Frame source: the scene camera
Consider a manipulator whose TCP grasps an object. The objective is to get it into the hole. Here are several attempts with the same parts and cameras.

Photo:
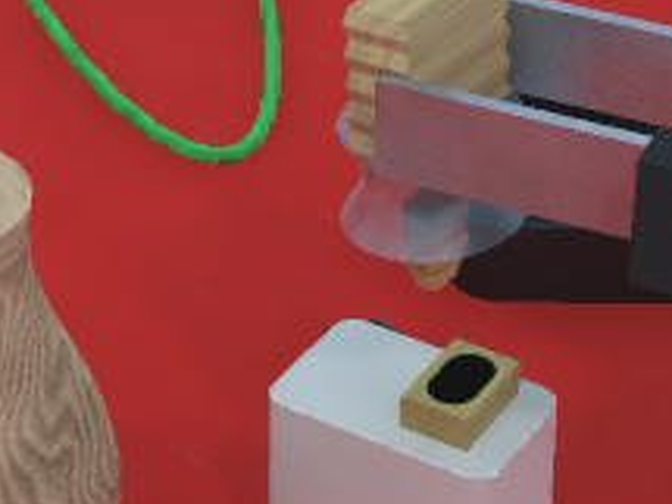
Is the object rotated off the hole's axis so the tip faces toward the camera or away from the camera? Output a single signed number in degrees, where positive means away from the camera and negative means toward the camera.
-2
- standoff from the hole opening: 28.0 mm

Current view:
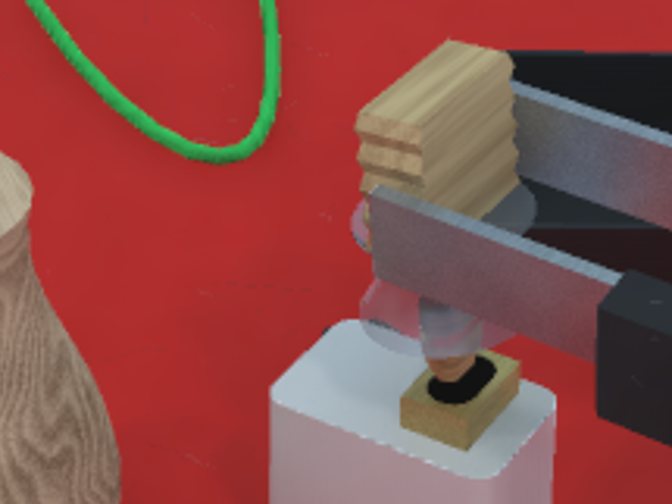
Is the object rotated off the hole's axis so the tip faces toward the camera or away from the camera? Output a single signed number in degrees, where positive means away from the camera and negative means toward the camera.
-3
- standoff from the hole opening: 2.2 mm

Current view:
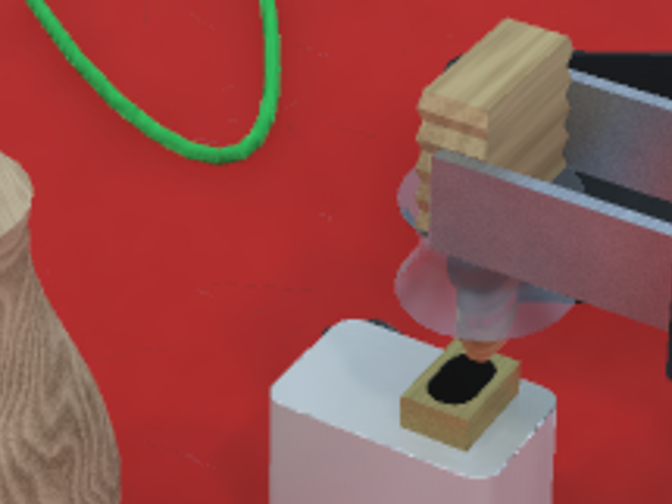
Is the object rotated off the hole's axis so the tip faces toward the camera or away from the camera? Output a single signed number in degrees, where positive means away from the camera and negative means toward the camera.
0
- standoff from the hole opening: 11.8 mm

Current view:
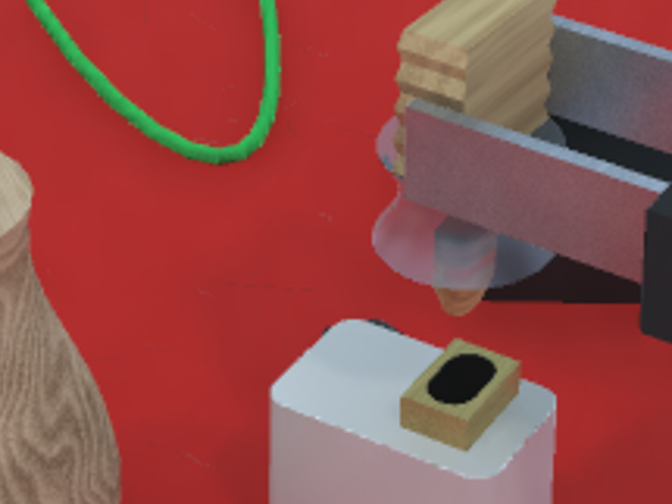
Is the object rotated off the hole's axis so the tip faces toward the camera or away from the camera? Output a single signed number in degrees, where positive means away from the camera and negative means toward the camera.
-2
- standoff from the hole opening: 26.1 mm

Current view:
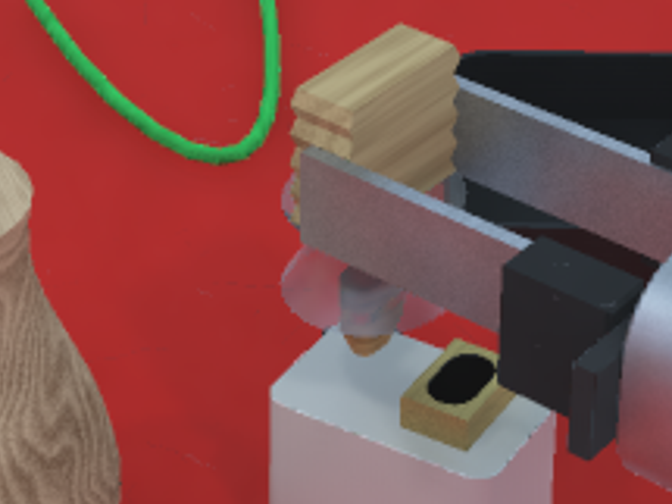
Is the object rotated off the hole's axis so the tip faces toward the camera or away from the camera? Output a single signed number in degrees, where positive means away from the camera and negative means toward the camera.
0
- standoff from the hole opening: 2.0 mm

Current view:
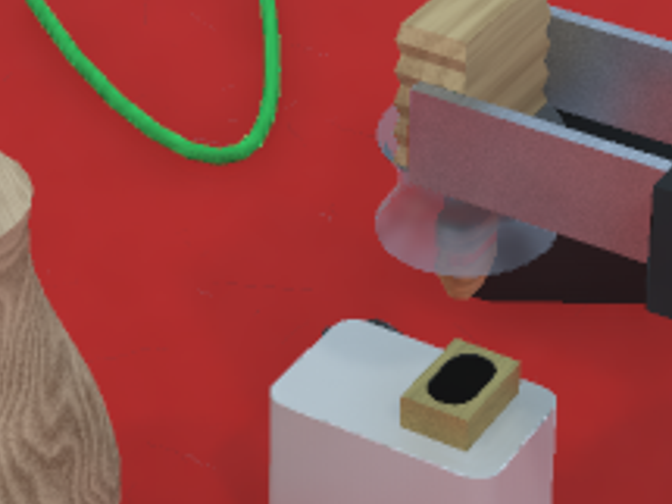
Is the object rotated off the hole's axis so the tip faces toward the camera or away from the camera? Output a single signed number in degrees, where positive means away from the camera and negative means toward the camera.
0
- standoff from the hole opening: 26.5 mm

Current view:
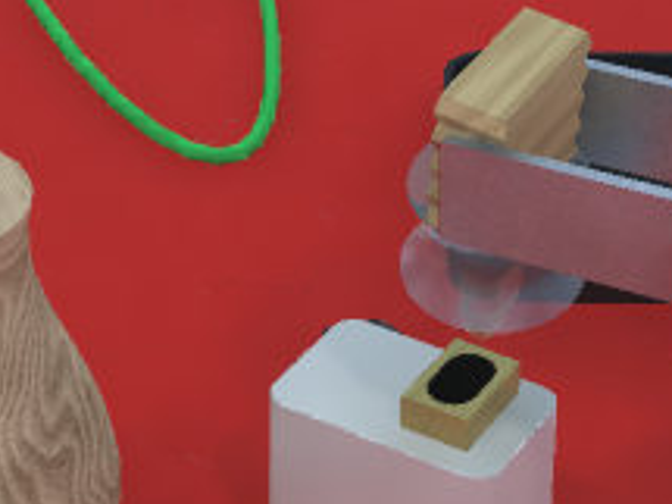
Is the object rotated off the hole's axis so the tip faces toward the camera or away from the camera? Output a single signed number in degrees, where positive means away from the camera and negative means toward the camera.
7
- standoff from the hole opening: 18.8 mm
